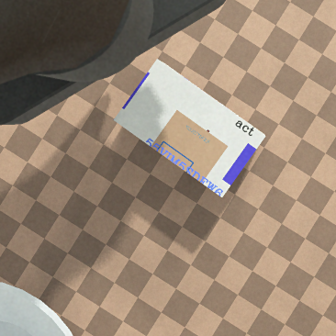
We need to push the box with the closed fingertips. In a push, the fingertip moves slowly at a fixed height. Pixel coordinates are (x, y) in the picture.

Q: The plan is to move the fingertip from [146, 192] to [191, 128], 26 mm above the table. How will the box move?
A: It slides along with almost no turn.
